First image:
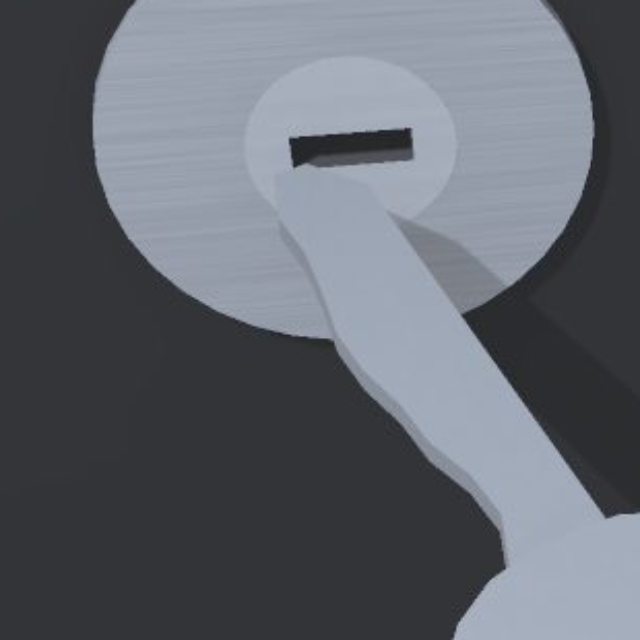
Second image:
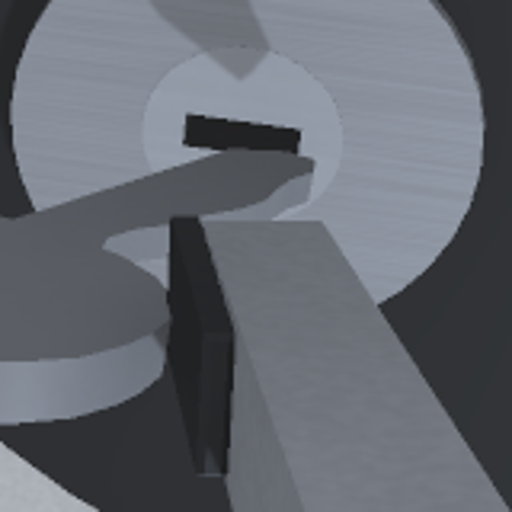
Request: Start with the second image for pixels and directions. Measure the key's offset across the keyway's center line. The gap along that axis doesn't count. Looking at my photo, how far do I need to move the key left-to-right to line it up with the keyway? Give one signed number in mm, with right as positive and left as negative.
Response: -3.9 mm
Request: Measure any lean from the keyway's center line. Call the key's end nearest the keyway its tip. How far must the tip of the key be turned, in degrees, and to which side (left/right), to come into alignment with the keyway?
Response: 23.4 degrees, left
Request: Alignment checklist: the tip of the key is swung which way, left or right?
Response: right
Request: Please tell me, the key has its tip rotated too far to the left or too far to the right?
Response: Too far to the right.
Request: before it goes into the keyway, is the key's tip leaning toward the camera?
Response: no
